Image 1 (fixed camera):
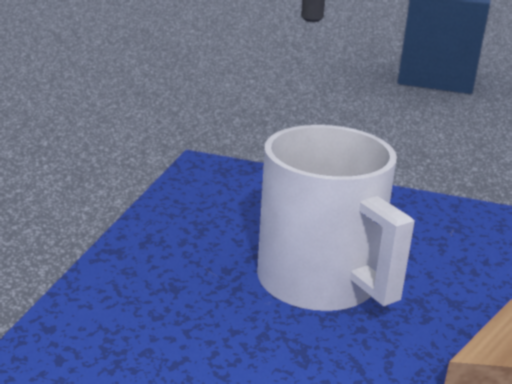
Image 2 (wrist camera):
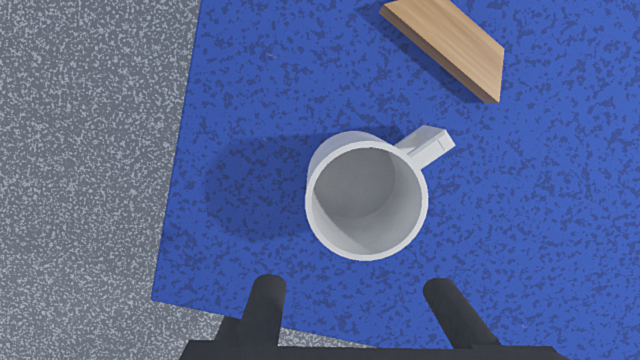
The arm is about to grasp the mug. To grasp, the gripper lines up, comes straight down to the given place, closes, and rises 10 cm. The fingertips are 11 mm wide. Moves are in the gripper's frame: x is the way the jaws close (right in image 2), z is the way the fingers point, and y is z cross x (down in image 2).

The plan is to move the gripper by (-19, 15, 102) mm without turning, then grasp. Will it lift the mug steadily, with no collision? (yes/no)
no
